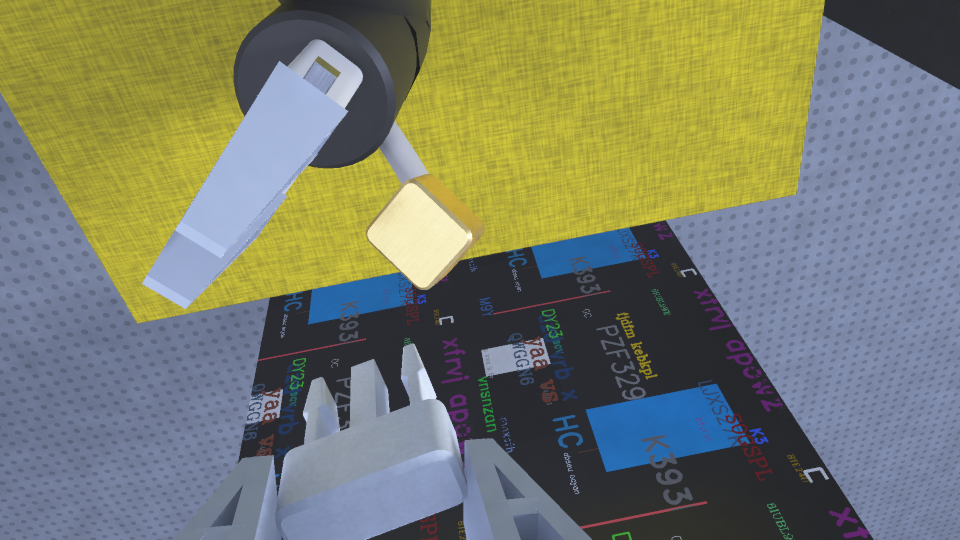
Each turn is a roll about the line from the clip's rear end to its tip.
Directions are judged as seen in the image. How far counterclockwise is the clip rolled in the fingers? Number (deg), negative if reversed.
19
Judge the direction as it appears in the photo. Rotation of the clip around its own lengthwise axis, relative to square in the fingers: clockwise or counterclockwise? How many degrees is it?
Counterclockwise, 19 degrees
